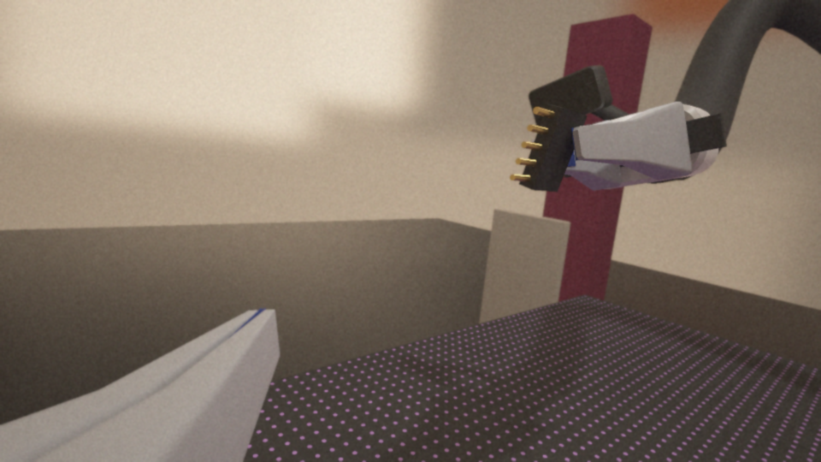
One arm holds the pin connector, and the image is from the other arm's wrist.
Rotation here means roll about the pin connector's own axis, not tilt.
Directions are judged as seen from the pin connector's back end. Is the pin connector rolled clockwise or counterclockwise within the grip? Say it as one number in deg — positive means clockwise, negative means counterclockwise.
-30
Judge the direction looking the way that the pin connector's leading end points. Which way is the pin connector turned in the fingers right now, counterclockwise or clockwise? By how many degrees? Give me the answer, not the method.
Counterclockwise, 30°
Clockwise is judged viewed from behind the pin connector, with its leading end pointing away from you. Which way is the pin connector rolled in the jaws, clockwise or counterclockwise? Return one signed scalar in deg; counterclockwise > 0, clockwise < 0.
30
